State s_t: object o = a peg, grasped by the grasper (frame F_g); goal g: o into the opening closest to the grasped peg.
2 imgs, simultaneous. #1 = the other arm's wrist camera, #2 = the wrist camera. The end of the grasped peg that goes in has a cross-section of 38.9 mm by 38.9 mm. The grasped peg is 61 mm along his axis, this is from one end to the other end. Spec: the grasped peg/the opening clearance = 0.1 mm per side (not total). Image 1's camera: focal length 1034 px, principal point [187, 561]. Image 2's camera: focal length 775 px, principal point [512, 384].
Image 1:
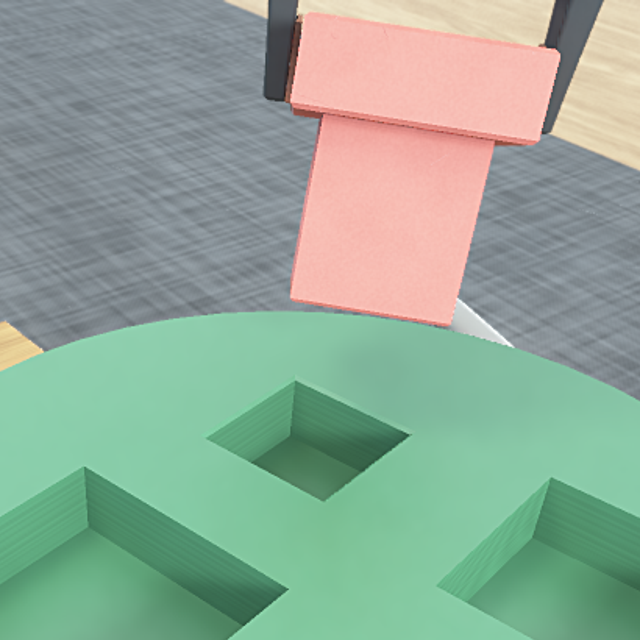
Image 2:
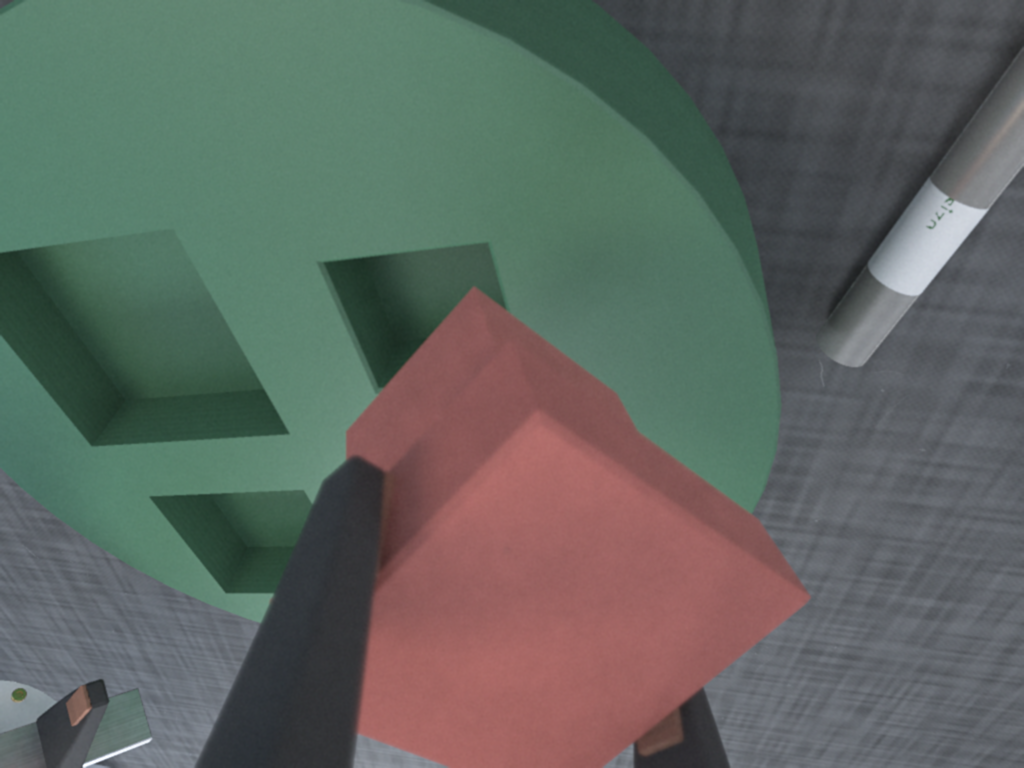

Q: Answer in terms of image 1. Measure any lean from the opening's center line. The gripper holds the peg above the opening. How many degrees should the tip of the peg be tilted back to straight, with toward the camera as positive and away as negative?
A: -21°

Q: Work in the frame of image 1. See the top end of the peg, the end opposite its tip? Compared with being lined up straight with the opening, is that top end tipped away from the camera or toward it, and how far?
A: Away from the camera, 21 degrees.

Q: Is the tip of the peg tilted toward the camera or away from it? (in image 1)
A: toward

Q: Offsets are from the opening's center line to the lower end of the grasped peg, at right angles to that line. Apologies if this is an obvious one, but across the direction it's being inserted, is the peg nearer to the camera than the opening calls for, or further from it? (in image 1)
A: further

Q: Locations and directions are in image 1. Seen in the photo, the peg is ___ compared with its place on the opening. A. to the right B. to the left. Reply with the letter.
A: A

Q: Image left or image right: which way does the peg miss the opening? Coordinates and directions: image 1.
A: Image right

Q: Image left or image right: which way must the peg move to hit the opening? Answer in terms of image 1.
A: Image left

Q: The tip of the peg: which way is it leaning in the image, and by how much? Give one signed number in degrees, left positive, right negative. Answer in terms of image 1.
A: 4°
